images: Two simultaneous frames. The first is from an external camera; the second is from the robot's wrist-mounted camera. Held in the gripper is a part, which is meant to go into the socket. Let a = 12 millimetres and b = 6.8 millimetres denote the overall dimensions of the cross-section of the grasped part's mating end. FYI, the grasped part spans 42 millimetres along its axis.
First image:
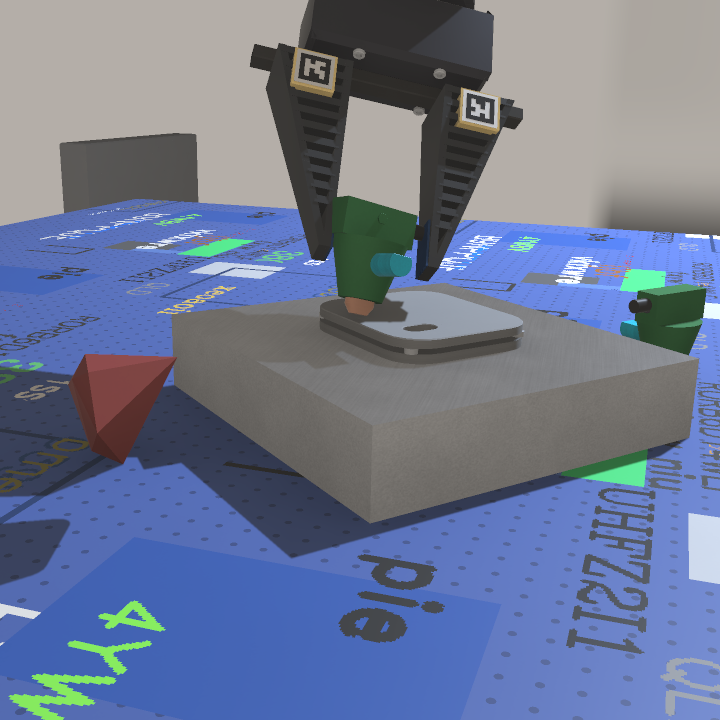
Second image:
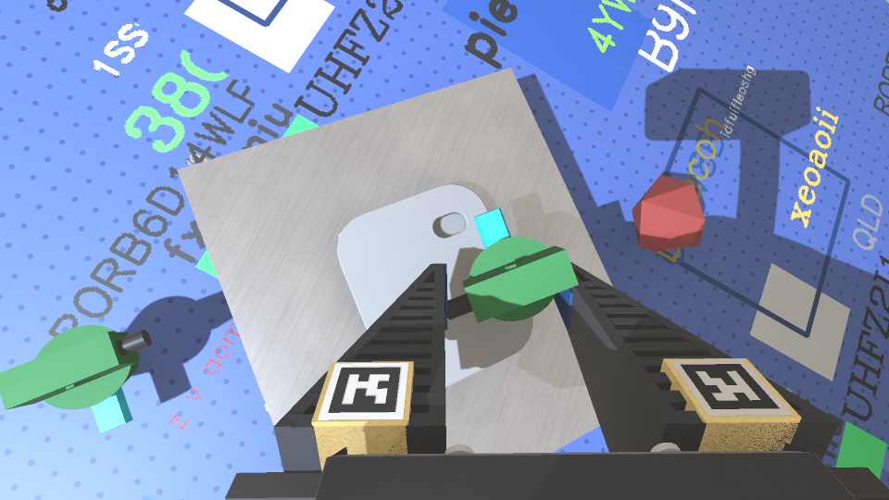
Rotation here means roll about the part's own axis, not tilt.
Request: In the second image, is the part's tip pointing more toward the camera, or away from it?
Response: away

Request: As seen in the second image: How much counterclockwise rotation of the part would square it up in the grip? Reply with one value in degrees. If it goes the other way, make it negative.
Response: -20.6

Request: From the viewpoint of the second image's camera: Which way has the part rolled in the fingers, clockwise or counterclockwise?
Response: counterclockwise

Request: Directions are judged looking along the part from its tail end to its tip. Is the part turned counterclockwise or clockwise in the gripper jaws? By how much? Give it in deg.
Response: counterclockwise, 20.6°

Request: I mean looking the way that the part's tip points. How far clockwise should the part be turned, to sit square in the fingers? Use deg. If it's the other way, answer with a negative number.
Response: 20.6
